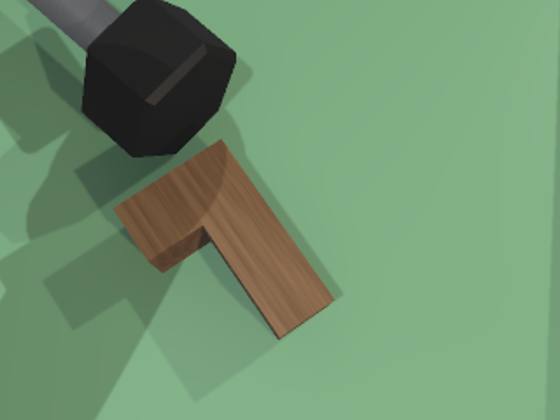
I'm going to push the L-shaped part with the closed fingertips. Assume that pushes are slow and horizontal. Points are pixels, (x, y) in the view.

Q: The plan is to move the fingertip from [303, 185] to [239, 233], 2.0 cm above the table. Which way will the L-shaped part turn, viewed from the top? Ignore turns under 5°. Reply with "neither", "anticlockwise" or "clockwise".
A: neither
